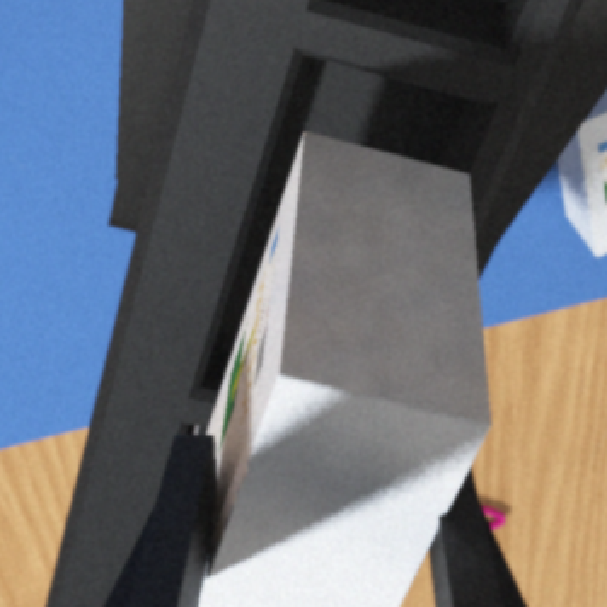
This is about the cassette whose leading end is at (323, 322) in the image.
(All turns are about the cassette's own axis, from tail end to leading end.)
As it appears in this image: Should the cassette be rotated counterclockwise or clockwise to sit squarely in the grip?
counterclockwise

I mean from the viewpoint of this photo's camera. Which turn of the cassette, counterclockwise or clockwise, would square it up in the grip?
counterclockwise

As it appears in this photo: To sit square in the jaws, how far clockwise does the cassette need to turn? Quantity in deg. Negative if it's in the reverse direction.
-16

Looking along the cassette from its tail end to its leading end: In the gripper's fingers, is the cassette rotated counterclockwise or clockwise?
clockwise
